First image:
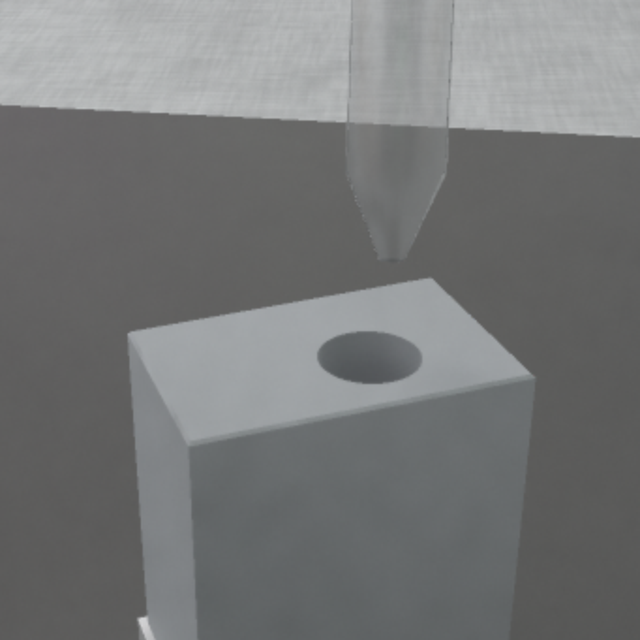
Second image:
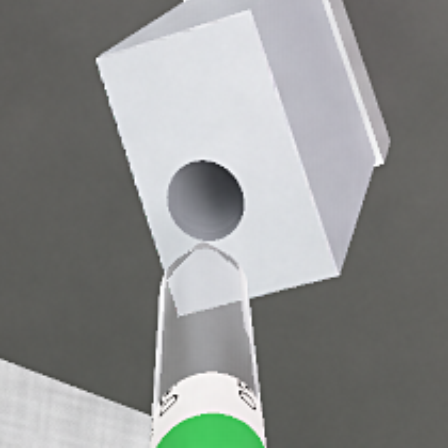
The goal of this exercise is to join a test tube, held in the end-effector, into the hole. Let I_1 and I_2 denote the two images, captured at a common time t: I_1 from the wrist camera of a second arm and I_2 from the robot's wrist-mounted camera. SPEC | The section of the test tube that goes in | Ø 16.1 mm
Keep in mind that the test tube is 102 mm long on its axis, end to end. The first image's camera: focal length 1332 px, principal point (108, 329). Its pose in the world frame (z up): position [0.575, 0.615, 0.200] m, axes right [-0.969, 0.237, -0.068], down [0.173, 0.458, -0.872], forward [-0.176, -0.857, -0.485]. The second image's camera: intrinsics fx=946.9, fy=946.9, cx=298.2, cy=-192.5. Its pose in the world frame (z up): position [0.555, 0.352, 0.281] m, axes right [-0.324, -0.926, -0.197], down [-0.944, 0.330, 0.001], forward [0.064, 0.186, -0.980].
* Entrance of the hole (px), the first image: (369, 356)
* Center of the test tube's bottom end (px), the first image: (391, 260)
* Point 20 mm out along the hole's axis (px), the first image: (372, 248)
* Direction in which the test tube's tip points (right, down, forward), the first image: [0.00, 0.98, 0.20]
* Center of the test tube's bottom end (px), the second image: (202, 252)
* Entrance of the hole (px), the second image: (205, 200)
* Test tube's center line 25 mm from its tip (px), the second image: (204, 325)
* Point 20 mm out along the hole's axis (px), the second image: (175, 242)
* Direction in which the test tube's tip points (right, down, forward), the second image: [-0.11, -0.04, 0.99]
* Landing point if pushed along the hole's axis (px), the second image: (224, 218)
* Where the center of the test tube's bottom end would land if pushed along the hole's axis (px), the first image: (388, 343)
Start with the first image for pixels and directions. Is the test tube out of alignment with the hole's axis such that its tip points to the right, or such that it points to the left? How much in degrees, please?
0°
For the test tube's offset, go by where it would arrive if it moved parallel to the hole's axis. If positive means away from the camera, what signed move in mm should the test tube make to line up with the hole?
-5 mm
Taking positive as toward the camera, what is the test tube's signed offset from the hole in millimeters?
-5 mm
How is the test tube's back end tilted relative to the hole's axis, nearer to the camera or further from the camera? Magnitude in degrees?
Further, 18°
